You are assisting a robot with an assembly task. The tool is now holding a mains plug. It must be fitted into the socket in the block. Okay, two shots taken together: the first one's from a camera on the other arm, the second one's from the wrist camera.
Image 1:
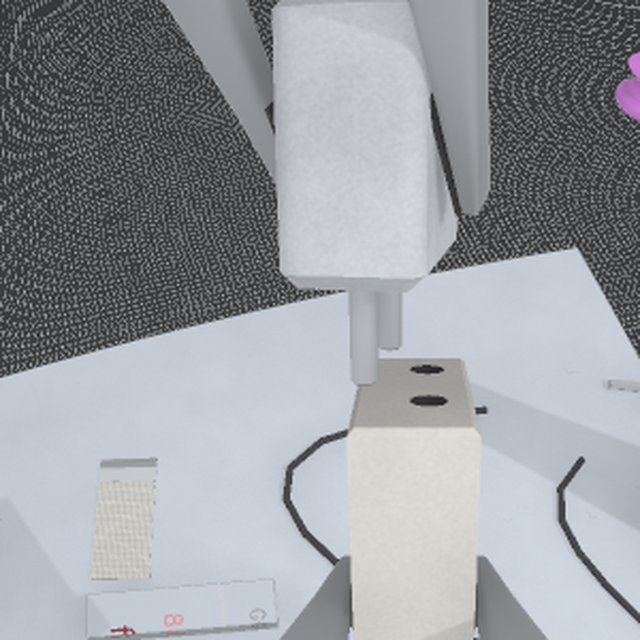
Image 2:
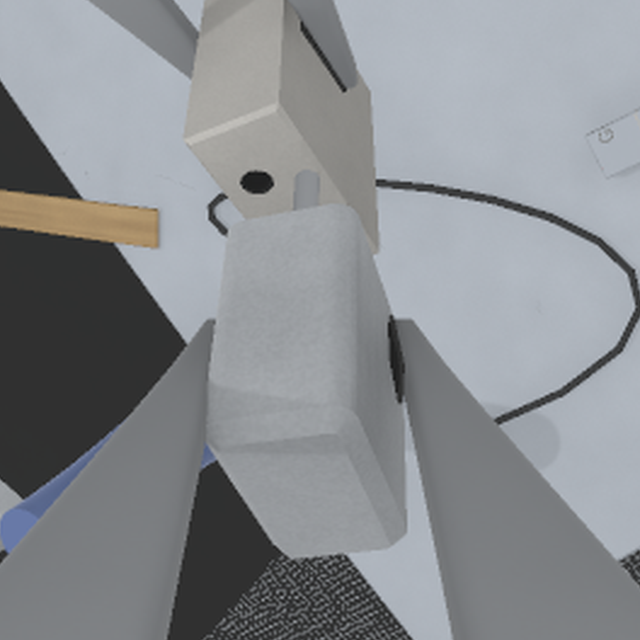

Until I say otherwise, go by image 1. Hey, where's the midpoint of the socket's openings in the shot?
x=427, y=384
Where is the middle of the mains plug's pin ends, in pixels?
x=378, y=364
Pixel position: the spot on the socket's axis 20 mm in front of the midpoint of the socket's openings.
x=428, y=265
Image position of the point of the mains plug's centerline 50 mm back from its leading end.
x=375, y=58
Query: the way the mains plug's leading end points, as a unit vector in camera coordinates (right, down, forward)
[0.00, 0.89, 0.46]
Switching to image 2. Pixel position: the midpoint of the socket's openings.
x=281, y=215
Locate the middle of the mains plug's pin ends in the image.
x=322, y=215
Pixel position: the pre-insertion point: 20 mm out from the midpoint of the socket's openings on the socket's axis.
x=278, y=298
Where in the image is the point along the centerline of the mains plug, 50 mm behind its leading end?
x=313, y=447
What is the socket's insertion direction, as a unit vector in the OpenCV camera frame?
[0.01, -0.75, 0.66]
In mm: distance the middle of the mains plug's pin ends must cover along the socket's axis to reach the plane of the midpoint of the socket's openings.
3.4 mm
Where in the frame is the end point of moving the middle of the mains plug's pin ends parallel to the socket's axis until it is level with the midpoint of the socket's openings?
x=322, y=202
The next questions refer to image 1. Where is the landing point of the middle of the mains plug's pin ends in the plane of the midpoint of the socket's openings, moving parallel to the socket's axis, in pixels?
x=378, y=383
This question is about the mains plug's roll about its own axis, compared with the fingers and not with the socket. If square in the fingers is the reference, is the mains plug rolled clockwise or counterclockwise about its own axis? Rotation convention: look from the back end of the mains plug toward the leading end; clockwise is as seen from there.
Counterclockwise
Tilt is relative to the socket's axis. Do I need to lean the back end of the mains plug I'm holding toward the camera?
No.
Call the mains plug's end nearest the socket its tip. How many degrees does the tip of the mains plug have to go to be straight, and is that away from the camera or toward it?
3°, toward the camera
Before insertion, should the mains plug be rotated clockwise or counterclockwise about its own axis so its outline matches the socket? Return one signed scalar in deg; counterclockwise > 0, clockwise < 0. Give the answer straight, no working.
10
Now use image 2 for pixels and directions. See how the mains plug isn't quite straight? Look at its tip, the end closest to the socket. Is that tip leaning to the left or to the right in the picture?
Right
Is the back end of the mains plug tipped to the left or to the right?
left
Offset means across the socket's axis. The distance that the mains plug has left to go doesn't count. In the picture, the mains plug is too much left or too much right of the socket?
Too much right
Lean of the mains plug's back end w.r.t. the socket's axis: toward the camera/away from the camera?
Toward
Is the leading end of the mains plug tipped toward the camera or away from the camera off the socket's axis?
Away
